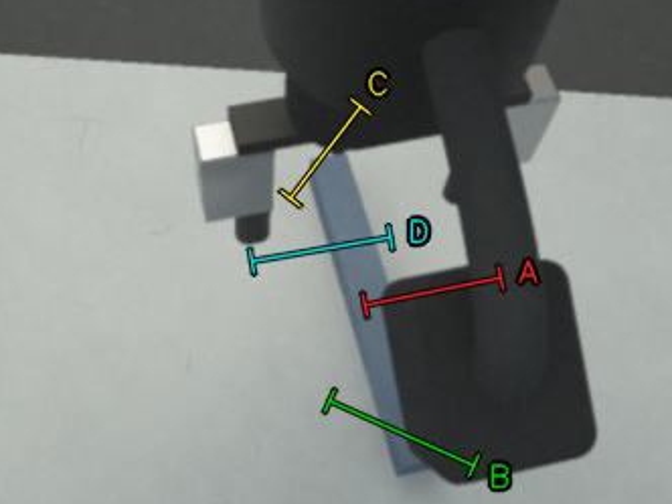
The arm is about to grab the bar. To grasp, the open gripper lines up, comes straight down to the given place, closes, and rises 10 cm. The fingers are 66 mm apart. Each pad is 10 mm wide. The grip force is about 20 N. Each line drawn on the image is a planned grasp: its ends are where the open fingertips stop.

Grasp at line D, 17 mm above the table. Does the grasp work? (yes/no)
no
